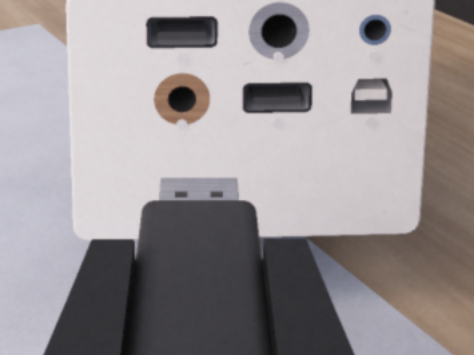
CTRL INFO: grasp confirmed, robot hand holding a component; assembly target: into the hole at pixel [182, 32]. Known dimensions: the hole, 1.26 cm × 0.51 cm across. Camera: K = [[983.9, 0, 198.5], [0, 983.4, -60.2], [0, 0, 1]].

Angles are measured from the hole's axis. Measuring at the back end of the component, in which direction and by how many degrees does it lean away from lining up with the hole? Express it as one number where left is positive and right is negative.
+3°
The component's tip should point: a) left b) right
a
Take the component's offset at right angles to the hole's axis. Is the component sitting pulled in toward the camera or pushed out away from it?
Pushed out away from the camera, 10.5 mm.
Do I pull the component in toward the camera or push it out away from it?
Pull it in toward the camera, 10.5 mm.
